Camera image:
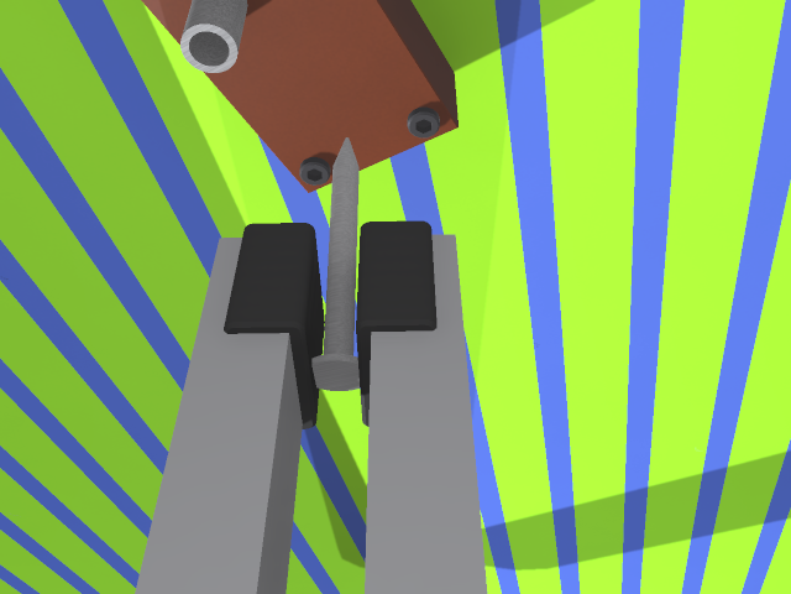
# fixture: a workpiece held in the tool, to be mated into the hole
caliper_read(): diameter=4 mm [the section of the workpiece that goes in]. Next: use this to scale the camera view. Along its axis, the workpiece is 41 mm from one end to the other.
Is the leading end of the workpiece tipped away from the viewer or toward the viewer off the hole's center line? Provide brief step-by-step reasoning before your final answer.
If it were straight, the workpiece would be seen about 39° from end-on
It's seen about 47° from end-on
Its tail end leans 47 - 39 = 8° away from the viewer, so its leading end points toward the viewer
Answer: Toward
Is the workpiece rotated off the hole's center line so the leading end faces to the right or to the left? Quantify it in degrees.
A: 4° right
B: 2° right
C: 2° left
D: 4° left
C
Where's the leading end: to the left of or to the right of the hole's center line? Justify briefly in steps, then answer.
Leading end at [347, 138], hole at [209, 49]
Gap along the axis ≈ 22.1 mm
Pushed straight in, it lands at [351, 57]
Its miss has a component of 142.3 px to the right
Scale that way ≈ 5.88 px/mm
Offset = 142.3 / 5.88 = 24.2 mm
Answer: Right
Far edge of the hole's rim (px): [207, 65]
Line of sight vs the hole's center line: 35°
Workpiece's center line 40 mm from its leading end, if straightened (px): [335, 342]
